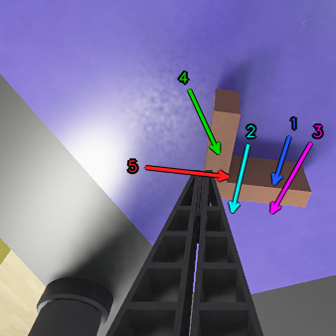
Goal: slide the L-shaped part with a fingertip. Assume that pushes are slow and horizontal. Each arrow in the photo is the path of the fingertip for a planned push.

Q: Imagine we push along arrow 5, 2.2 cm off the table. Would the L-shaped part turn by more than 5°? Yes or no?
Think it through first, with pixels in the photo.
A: The push goes from (146, 167) to (227, 176).
In the photo, it goes mostly right.
The center of mass is at (240, 161). Projected to the push's height, it's at (241, 165).
The push's line passes below the center of mass.
Pushing right, below the center of mass, turns it counterclockwise.
Answer: Yes
